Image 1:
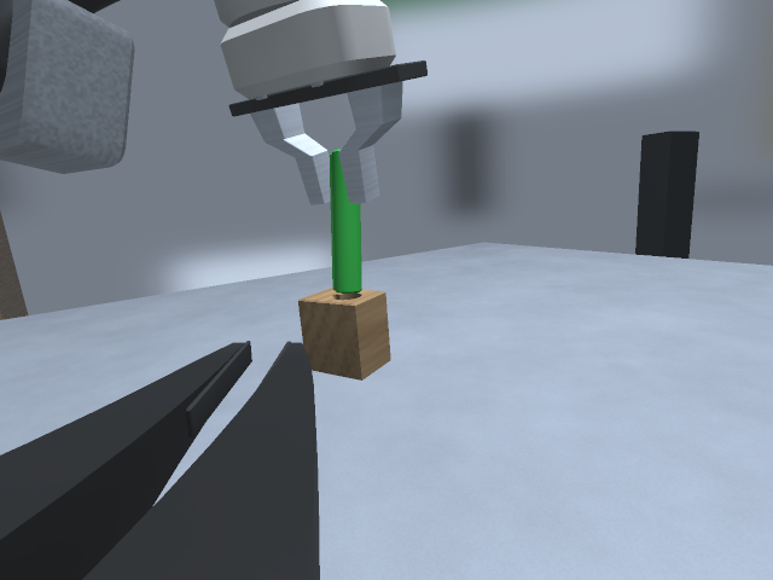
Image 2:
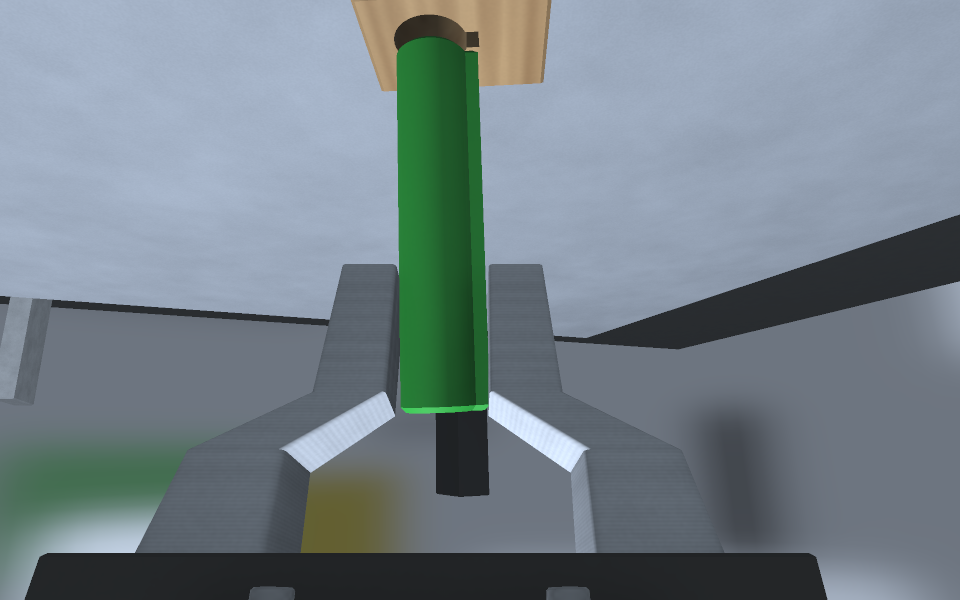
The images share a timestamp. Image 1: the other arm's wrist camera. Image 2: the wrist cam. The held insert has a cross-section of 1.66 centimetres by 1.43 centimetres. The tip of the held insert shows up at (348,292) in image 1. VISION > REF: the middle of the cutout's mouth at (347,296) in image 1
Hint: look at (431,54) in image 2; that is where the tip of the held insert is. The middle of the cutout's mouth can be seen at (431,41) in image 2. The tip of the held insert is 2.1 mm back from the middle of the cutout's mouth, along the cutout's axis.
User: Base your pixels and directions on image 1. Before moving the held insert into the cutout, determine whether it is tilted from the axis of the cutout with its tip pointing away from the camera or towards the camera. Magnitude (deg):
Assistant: 5° towards
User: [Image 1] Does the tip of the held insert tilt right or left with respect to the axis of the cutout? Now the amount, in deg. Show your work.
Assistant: Tip at (348,292)
50 mm back along its center line: (346,195)
If it were straight, that would be at (339,195)
The difference has a component of 7.1 px right
At about 1.97 px/mm, that's 7.1 / 1.97 = 3.6 mm
Its tail end leans asin(3.6 / 50) = 4° that way, so its tip points left
Final answer: 4° left
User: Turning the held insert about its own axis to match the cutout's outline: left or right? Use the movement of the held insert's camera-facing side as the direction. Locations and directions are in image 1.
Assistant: Right
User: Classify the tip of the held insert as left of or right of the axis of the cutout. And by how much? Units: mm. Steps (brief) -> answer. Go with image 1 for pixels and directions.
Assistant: Tip at (348,292), cutout at (347,296)
Gap along the axis ≈ 2.1 mm
Pushed straight in, it lands at (348,295)
Its miss has a component of 1.1 px right
Scale that way ≈ 1.9 px/mm
Offset = 1.1 / 1.9 = 0.6 mm
Final answer: 0.6 mm right
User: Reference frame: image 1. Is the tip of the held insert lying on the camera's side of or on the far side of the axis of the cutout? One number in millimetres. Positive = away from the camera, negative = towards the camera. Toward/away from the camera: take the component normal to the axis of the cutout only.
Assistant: 0.8
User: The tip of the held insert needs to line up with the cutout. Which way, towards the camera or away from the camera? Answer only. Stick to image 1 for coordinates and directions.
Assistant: Towards
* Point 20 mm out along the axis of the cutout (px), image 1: (344,258)
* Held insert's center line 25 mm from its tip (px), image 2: (434,170)
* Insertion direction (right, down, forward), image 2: [-0.03, -0.96, 0.26]
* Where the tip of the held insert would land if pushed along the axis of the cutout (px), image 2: (431,45)
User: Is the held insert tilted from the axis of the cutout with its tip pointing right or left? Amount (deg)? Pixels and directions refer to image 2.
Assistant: 1° left
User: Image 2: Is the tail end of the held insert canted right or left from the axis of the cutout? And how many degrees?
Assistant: 1° right
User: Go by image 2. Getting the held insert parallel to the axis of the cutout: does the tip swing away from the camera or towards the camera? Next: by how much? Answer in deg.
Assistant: 7° away
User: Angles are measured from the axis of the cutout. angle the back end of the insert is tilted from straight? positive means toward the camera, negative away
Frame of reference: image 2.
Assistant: -7°
